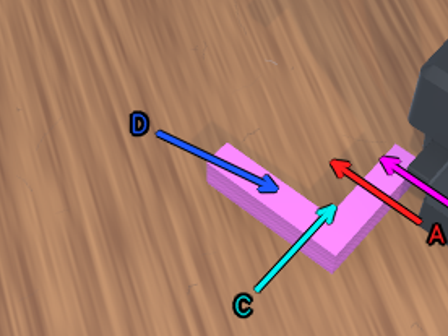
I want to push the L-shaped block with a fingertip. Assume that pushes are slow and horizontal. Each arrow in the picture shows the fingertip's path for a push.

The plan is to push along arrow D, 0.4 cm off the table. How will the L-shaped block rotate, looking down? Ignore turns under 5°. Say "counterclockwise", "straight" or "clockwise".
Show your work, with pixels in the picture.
The push goes from (159, 133) to (274, 188).
In the picture, it goes mostly right.
The center of mass is at (316, 203). Projected to the push's height, it's at (316, 208).
The push's line passes through the center of mass.
Pushing right, through the center of mass, slides it with almost no turn.
Answer: straight
